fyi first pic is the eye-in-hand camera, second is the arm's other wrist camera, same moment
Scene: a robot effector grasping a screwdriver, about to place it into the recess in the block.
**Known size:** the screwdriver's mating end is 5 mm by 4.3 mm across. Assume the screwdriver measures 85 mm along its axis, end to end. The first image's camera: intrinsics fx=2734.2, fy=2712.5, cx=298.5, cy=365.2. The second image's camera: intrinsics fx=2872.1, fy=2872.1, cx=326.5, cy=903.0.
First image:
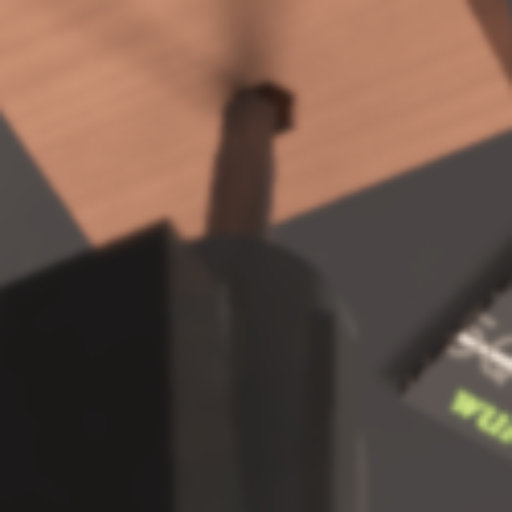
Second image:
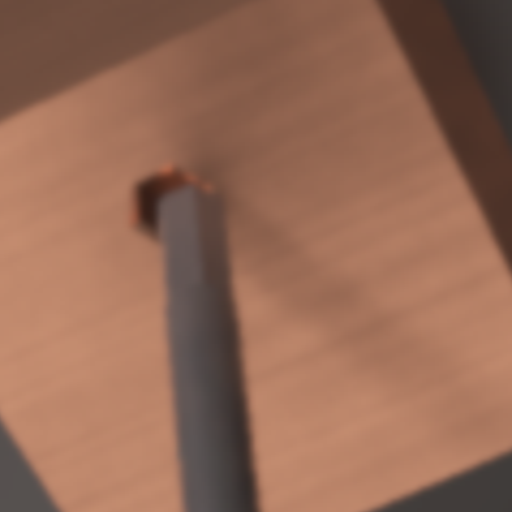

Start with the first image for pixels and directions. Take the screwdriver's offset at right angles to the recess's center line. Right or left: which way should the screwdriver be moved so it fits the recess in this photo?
right
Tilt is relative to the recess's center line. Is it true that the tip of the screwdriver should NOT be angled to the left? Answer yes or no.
no
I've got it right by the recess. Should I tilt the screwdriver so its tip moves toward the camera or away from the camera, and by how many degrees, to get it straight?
Tip toward the camera, 15°
